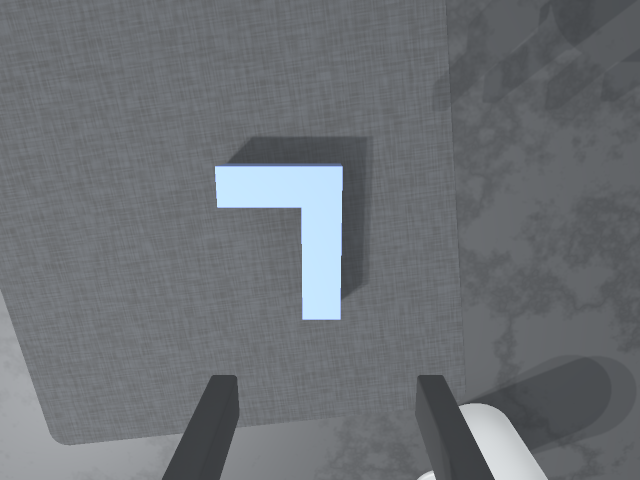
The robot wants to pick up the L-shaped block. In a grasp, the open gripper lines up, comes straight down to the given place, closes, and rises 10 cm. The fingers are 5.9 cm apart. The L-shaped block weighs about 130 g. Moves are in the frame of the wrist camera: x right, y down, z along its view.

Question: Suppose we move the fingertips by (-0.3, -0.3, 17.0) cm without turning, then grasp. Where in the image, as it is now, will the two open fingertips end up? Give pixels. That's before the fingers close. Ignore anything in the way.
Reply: (280, 304) and (357, 304)

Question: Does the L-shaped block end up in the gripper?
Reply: Yes.
